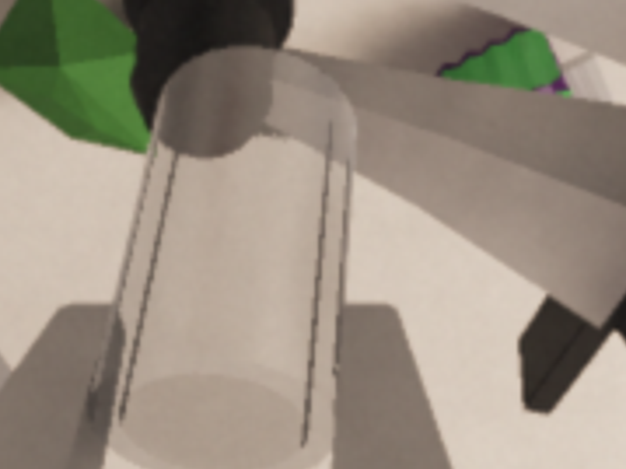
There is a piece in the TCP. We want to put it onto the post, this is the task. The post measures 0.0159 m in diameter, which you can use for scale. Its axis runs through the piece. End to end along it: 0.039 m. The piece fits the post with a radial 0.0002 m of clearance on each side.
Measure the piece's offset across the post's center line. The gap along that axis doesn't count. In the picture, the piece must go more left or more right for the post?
More left

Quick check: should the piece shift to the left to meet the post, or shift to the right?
It should shift to the left.

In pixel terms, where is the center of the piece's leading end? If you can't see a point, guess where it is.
(258, 124)

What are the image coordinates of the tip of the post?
(199, 117)

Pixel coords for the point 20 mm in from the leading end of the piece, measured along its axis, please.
(238, 263)

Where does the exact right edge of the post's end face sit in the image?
(256, 123)

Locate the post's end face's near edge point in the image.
(201, 73)

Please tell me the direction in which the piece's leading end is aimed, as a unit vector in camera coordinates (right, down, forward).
[0.00, -0.79, 0.62]

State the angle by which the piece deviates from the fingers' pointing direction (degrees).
0

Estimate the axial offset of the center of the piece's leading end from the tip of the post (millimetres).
1.3

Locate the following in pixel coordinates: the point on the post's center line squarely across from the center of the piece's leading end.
(199, 125)

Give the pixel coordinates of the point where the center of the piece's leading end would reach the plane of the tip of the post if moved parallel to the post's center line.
(258, 116)
